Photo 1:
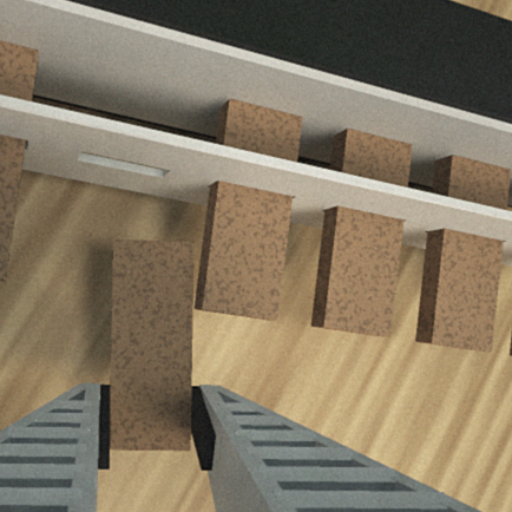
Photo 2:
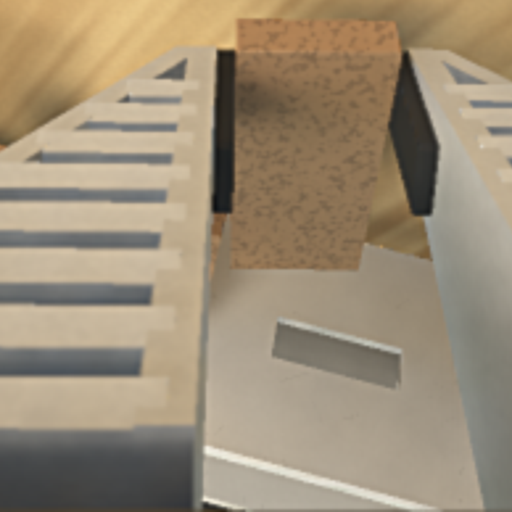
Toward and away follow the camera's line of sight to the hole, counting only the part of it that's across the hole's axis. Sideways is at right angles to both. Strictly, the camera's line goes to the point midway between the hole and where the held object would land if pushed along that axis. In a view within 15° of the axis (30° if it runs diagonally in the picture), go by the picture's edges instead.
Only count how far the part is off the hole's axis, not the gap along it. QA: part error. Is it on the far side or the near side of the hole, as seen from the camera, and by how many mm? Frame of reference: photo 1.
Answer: Far side, 7.6 mm
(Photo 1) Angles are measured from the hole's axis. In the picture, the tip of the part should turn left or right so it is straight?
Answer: right
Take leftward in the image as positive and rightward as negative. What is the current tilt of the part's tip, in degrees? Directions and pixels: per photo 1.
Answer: 7°
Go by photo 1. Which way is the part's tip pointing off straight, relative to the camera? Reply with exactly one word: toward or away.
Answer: toward
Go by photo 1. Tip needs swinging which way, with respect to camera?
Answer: Away from the camera.
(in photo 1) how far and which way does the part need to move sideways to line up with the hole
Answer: 8.4 mm left
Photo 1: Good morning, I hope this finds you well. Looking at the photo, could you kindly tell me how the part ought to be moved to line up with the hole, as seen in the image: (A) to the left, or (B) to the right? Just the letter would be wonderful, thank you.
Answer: A
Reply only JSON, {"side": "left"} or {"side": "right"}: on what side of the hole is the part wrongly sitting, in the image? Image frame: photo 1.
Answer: {"side": "right"}
